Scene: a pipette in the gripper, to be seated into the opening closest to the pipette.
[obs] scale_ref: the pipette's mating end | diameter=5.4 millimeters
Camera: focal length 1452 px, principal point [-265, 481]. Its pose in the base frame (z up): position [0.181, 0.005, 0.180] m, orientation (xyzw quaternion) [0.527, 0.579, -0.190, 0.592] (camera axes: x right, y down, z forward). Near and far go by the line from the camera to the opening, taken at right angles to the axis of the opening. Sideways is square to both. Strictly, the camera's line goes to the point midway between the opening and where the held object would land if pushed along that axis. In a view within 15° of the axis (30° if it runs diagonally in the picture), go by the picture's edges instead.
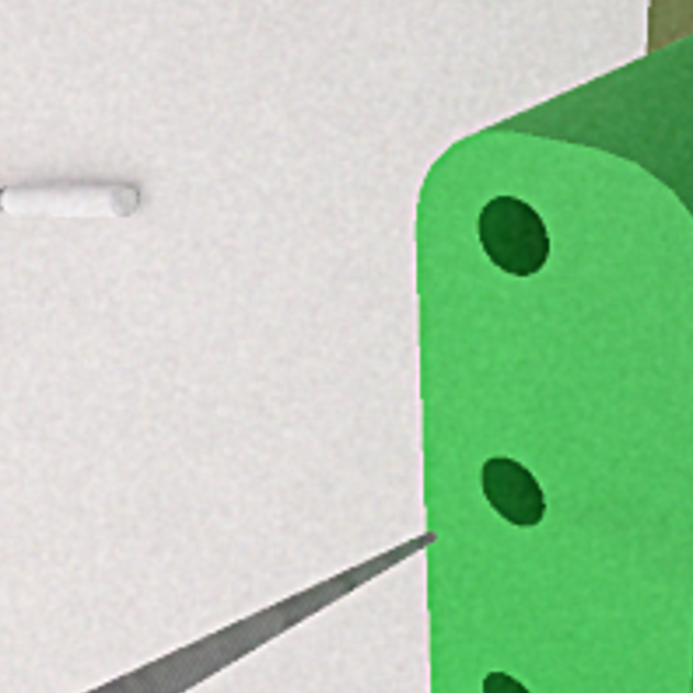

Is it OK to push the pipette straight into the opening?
Yes. It's lined up and straight, so push it straight in.
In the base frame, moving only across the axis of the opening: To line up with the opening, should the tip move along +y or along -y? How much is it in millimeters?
0 mm
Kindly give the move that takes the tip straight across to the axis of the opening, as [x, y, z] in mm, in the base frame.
[-0.1, -0.2, 0.0]
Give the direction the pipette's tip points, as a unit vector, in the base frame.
[0.00, 0.00, -1.00]
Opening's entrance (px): [512, 491]
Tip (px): [433, 535]
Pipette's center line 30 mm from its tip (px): [176, 672]
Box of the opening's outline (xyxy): [480, 456, 545, 526]
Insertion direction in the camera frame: [0.89, -0.40, 0.23]
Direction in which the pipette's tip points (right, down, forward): [0.89, -0.41, 0.23]
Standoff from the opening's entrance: 10 mm
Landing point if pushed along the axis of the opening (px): [513, 492]
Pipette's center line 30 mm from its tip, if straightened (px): [176, 671]
